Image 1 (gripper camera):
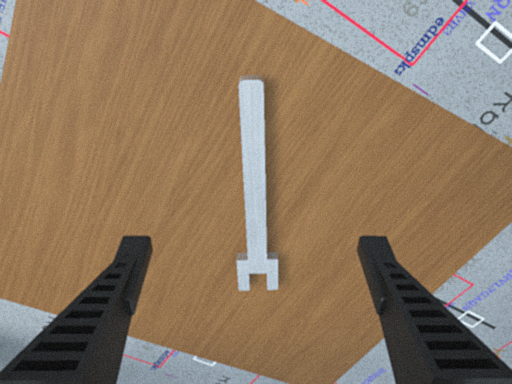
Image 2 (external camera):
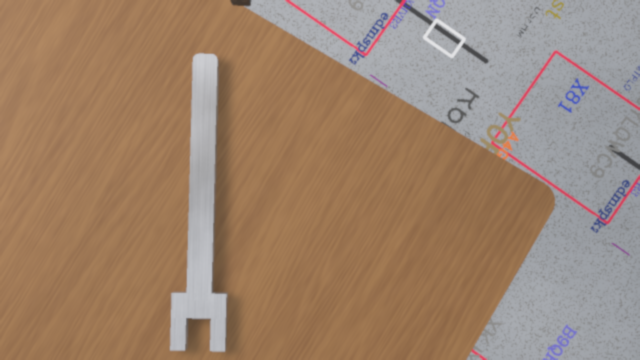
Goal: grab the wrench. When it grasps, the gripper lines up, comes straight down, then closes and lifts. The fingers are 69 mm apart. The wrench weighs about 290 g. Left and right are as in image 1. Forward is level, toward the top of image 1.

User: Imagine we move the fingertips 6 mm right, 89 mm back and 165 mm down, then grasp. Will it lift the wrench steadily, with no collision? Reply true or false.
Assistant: true

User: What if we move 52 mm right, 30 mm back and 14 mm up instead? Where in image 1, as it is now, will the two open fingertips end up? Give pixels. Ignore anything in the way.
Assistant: [305, 333] and [501, 332]

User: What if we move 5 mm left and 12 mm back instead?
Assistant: [144, 270] and [339, 270]

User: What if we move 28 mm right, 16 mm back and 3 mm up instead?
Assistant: [236, 283] and [431, 282]

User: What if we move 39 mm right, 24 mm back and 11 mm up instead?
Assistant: [267, 314] and [465, 314]

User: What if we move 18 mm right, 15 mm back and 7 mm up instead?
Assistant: [208, 288] and [409, 287]

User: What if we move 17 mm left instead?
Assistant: [100, 243] and [306, 243]

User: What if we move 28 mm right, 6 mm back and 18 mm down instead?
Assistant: [238, 224] and [419, 224]

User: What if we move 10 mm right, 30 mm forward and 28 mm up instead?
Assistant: [153, 224] and [442, 224]
